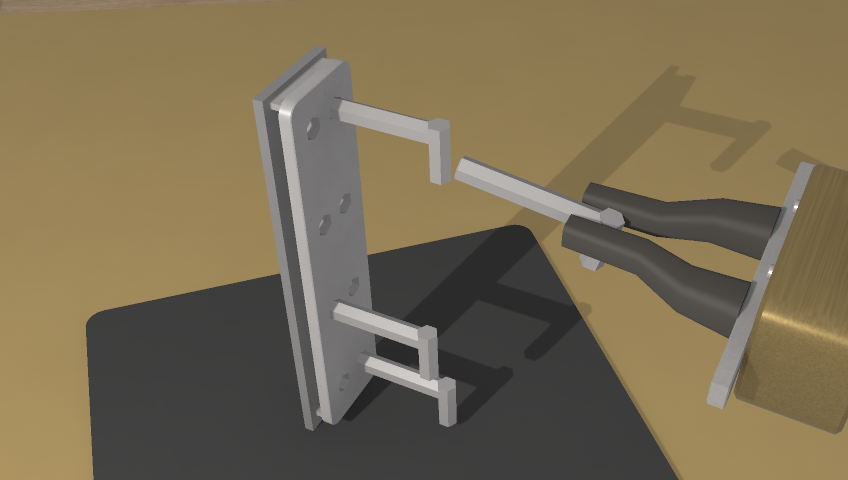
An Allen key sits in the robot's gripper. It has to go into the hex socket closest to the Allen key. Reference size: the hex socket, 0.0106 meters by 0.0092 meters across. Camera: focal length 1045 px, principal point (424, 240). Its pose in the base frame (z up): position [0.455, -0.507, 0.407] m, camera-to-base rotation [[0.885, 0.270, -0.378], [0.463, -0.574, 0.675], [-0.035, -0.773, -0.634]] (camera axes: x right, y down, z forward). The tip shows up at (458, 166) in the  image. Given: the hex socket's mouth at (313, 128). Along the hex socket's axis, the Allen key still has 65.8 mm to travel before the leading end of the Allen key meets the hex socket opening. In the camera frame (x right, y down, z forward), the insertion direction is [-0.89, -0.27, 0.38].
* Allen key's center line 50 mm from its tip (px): (583, 216)
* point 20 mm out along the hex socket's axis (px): (356, 140)
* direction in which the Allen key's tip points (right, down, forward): [-0.92, -0.38, 0.10]
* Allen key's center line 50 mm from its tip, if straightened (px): (584, 200)
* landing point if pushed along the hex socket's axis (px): (309, 126)
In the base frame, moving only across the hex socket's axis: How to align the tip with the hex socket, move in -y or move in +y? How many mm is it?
+y, 2.4 mm
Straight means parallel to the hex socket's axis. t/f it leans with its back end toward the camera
false
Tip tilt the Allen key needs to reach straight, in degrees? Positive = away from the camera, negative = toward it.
+16°
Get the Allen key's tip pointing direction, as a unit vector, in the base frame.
[-0.96, -0.14, 0.26]
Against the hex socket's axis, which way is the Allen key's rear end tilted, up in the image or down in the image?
down
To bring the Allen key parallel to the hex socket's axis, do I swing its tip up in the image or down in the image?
down
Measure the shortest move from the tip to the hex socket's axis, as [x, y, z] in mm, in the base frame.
[0.0, 2.4, -2.5]
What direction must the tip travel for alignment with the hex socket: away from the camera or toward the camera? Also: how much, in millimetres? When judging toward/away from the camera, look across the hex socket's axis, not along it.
away, 3.5 mm
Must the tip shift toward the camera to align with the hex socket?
no
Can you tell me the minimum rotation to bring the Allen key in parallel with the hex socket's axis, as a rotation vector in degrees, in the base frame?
[0, -15, -8]
